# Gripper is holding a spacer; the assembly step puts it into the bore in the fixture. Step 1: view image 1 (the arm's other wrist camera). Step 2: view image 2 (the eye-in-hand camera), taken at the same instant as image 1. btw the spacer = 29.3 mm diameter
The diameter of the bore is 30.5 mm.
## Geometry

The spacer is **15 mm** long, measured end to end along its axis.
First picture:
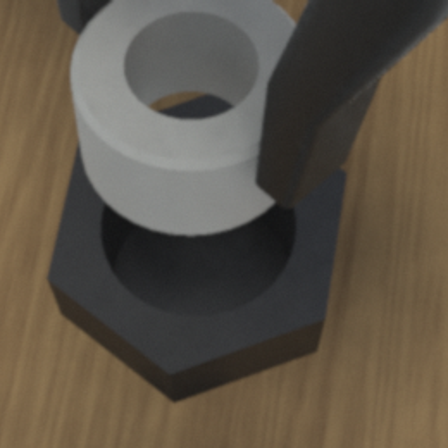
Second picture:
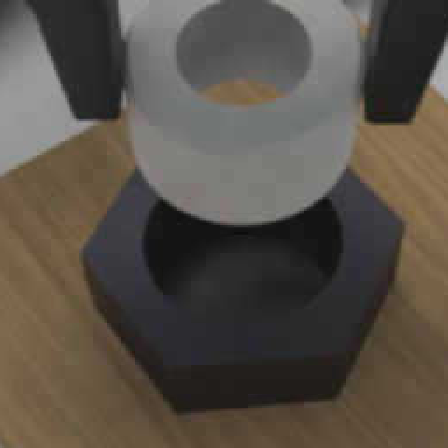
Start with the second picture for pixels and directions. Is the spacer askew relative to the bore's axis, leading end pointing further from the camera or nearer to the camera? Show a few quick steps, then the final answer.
If it were straight, the spacer would be seen about 43° from end-on
It's seen about 38° from end-on
Its rear end leans 43 - 38 = 5° nearer to the camera, so its leading end points further from the camera
Answer: Further
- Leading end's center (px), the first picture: [190, 140]
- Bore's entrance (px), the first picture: [197, 225]
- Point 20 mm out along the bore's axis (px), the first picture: [194, 155]
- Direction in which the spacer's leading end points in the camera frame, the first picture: [0.02, 0.37, 0.93]
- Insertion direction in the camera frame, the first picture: [0.06, 0.28, 0.96]
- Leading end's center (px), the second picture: [242, 129]
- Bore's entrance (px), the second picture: [242, 239]
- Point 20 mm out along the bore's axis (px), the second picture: [238, 147]
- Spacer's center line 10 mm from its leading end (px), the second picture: [243, 77]
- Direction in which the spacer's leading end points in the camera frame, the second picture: [0.02, 0.37, 0.93]
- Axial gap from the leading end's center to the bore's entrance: 23.3 mm
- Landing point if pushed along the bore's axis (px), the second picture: [245, 238]
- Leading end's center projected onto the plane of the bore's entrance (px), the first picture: [195, 223]
